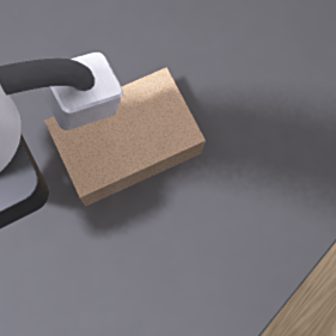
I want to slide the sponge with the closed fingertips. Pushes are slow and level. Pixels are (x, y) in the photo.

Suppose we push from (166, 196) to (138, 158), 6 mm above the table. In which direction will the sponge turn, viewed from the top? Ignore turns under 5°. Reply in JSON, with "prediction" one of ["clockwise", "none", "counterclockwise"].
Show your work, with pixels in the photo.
In the photo, it goes mostly up.
The center of mass is at (125, 137). Projected to the push's height, it's at (126, 141).
The push's line passes through the center of mass.
Pushing up, through the center of mass, slides it with almost no turn.
Answer: {"prediction": "none"}
